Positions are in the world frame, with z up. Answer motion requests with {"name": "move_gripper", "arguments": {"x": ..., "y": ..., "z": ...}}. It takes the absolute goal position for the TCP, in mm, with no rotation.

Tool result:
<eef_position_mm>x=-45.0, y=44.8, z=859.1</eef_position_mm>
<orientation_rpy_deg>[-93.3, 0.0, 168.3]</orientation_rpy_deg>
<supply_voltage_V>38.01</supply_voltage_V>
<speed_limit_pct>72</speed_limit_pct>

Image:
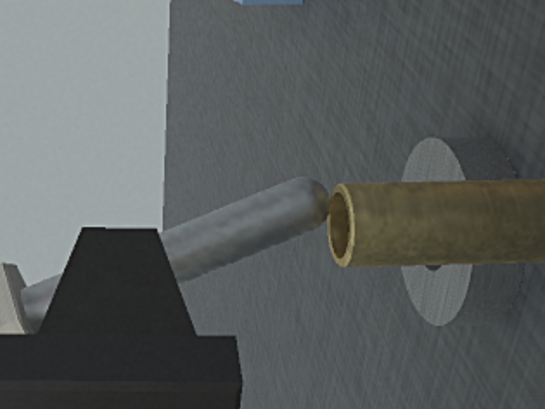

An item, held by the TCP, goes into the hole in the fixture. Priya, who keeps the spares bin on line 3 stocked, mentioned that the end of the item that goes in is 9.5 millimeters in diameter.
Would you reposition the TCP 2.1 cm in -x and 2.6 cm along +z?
{"name": "move_gripper", "arguments": {"x": -66.0, "y": 44.8, "z": 885.1}}
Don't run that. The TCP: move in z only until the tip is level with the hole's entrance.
{"name": "move_gripper", "arguments": {"x": -45.0, "y": 44.8, "z": 858.6}}
